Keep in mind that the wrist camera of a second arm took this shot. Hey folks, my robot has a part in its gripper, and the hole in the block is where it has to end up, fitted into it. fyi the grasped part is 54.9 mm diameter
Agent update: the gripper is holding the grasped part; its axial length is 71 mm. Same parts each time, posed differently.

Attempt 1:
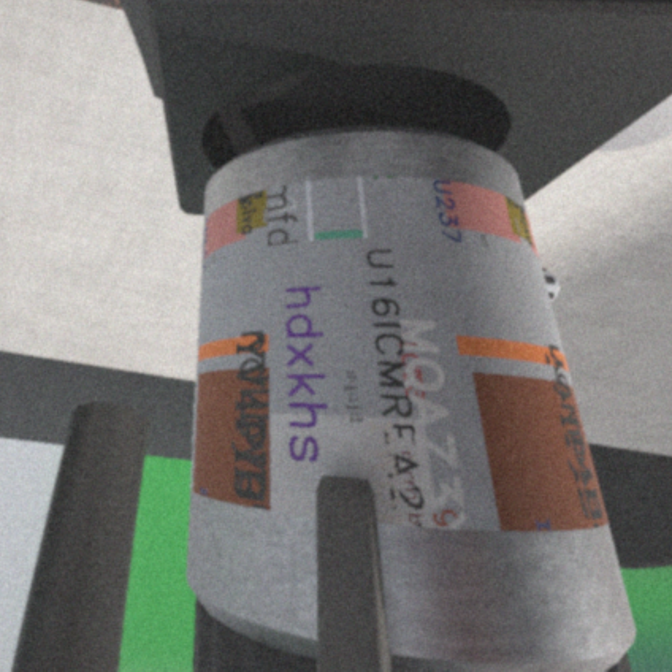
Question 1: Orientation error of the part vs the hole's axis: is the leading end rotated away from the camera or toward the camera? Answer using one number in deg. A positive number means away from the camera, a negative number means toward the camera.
0
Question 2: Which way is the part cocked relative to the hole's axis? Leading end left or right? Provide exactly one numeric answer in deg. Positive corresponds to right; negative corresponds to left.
0
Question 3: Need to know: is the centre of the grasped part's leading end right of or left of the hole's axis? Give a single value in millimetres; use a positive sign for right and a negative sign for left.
0.0
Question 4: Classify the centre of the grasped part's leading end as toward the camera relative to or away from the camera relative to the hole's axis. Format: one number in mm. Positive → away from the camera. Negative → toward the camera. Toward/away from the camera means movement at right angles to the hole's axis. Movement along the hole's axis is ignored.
0.0
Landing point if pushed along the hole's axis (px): (347, 147)

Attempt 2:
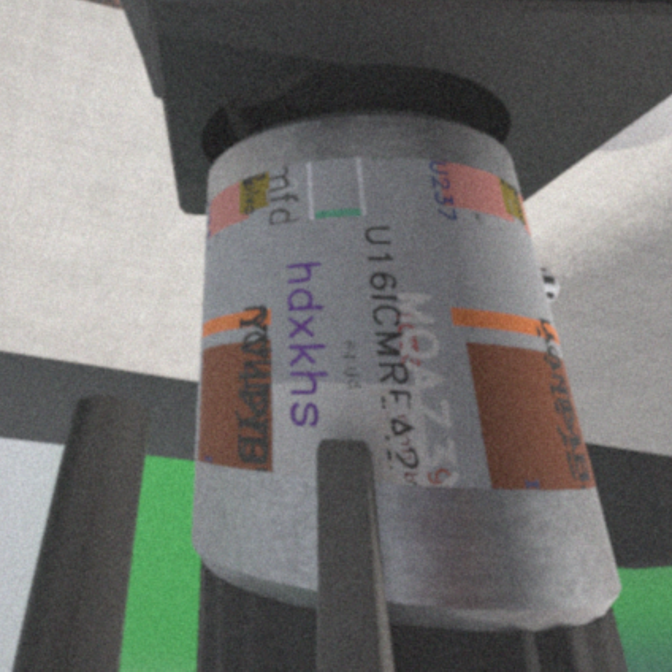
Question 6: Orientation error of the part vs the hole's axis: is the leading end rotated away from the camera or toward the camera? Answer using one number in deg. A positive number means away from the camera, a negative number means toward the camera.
0
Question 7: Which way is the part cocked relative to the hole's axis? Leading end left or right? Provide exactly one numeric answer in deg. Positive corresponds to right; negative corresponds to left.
0
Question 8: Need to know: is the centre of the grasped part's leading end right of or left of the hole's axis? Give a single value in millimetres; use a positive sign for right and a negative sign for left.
0.1
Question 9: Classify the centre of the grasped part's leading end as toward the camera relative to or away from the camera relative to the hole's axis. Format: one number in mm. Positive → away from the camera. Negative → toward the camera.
1.3
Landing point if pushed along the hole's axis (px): (348, 150)

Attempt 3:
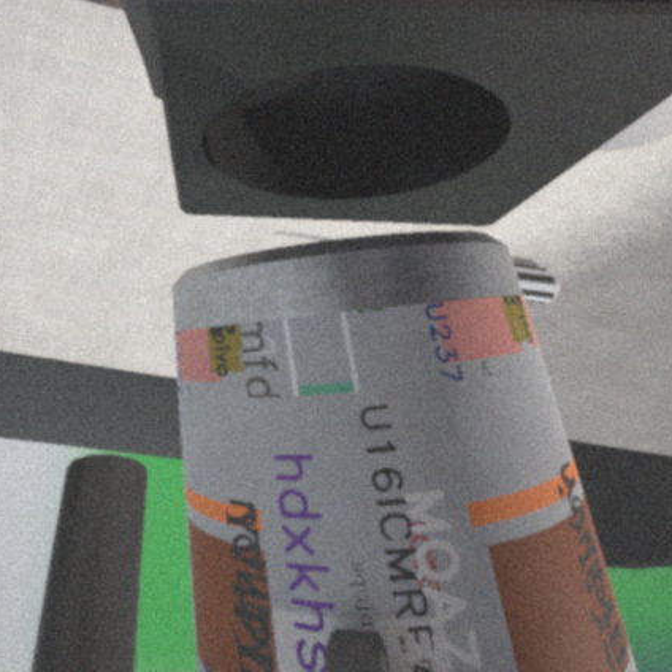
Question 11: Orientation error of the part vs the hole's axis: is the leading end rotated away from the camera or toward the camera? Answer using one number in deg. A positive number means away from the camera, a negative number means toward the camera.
-9
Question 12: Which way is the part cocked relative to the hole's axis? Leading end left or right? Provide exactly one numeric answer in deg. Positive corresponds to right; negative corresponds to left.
-6
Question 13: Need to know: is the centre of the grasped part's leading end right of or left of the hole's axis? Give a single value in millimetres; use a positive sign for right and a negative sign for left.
-4.8
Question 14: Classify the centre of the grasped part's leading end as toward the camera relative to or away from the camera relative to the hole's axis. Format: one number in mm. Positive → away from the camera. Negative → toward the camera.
-3.3
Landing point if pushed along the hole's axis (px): (321, 141)
